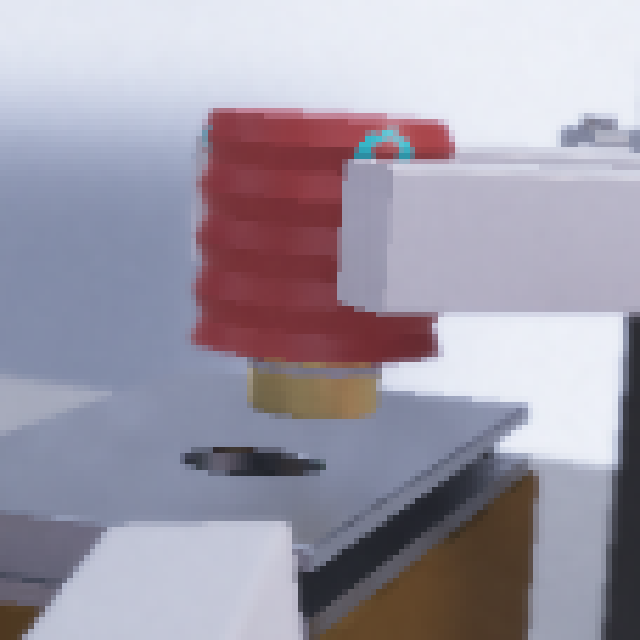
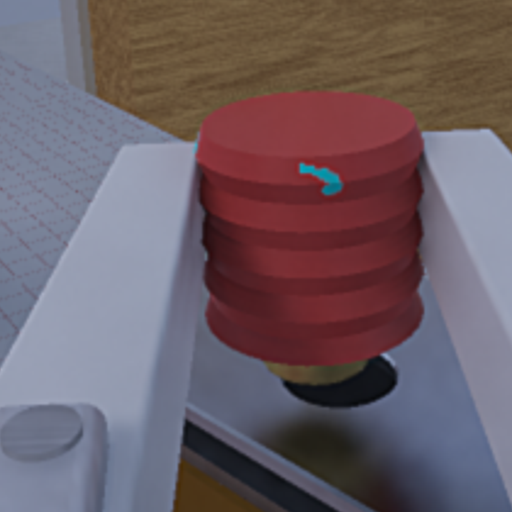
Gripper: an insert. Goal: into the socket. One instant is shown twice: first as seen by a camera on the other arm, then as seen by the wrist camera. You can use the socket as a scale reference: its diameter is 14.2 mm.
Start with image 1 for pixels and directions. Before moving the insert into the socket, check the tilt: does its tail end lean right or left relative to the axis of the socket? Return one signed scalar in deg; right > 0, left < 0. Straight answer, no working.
0

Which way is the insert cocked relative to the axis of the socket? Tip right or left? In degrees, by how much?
0°
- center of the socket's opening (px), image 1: (252, 462)
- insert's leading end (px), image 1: (312, 408)
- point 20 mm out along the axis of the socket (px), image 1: (262, 260)
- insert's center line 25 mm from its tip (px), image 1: (327, 154)
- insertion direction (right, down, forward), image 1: [-0.08, 0.99, 0.15]
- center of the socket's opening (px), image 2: (339, 372)
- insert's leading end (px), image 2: (315, 354)
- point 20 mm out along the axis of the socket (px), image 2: (335, 224)
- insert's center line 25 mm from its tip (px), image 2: (308, 154)
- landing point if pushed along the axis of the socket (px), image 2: (316, 396)
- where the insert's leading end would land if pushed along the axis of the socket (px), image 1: (309, 466)

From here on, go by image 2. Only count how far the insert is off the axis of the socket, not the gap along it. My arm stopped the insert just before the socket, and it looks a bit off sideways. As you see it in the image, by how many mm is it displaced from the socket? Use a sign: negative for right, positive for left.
+2.8 mm

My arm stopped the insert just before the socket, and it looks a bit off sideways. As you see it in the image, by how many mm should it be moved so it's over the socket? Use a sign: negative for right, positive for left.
-2.8 mm
